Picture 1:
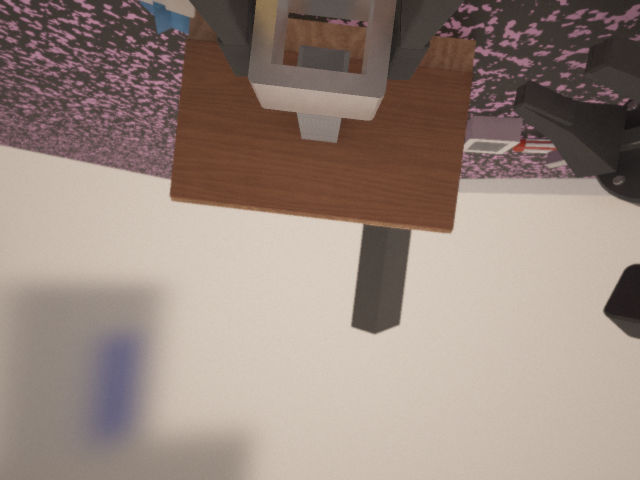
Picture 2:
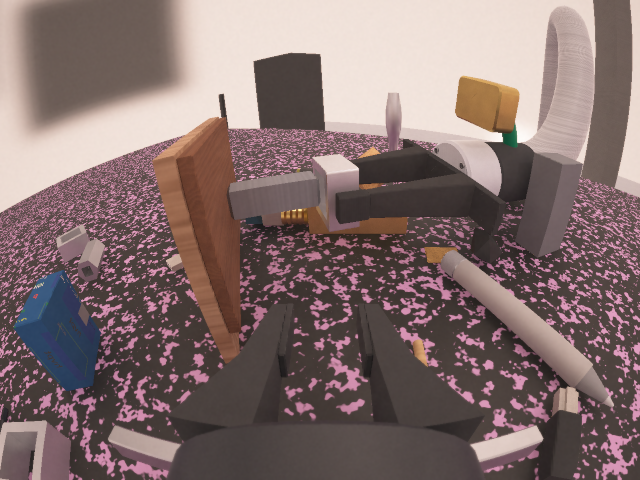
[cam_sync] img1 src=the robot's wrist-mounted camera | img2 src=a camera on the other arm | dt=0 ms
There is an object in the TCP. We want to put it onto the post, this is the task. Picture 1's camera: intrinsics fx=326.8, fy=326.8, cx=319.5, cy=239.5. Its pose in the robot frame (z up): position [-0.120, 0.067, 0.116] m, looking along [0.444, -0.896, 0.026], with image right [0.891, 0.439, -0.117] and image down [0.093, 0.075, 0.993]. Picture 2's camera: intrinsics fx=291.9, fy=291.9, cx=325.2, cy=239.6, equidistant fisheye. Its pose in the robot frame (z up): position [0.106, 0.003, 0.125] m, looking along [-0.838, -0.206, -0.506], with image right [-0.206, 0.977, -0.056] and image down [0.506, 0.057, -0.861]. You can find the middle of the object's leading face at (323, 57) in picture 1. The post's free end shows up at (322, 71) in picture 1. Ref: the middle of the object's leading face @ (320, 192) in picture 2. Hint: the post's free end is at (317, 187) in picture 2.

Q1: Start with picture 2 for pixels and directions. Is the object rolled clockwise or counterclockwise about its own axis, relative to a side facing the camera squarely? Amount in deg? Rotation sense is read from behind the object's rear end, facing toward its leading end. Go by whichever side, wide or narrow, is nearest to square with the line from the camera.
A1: Counterclockwise, 21 deg

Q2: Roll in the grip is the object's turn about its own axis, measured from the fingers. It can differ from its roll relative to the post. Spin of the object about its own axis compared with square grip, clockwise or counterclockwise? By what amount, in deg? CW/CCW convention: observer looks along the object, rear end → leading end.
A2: Clockwise, 5 deg

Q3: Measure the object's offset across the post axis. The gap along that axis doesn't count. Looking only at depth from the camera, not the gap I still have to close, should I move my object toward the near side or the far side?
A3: Toward the near side.
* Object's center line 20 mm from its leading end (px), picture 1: (324, 21)
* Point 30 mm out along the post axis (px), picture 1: (322, 17)
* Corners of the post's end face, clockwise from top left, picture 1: (304, 48), (344, 53), (339, 94), (299, 89)
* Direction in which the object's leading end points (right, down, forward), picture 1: [0.00, -0.03, 1.00]
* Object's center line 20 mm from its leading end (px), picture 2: (348, 188)
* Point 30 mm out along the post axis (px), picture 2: (359, 181)
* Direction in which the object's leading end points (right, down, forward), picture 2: [-0.97, 0.17, -0.18]
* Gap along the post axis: 1.8 mm
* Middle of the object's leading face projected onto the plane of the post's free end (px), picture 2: (317, 193)
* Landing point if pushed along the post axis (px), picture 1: (323, 60)

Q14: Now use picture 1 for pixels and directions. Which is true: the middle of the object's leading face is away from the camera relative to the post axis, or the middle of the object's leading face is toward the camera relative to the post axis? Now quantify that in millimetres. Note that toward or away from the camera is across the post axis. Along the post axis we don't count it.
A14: Away, 4.0 mm

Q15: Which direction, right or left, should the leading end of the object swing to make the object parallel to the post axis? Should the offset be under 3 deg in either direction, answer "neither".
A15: neither
